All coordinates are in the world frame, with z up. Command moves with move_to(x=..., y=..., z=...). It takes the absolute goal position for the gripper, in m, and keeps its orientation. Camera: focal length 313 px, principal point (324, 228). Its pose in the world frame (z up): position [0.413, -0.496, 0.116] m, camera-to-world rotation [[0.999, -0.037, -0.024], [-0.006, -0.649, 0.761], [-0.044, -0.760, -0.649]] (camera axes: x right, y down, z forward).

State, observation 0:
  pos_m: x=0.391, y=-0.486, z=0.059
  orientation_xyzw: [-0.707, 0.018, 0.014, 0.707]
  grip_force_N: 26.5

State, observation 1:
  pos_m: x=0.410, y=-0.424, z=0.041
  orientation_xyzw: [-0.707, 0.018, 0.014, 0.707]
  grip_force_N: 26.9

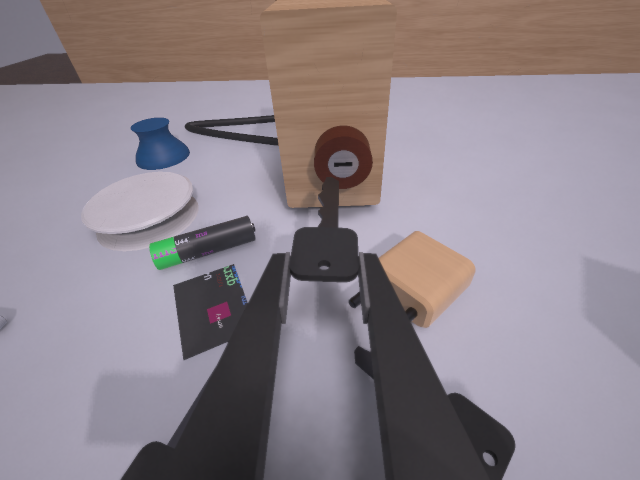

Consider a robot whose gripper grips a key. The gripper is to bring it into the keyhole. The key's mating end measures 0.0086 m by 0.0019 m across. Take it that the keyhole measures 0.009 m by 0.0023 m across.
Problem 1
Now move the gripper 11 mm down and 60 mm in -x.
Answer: move_to(x=0.350, y=-0.424, z=0.030)

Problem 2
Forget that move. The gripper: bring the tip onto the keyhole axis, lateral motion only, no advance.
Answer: move_to(x=0.417, y=-0.424, z=0.039)

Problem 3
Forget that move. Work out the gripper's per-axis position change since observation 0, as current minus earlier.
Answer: x=0.019, y=0.062, z=-0.018

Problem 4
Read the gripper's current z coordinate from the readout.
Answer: 0.041
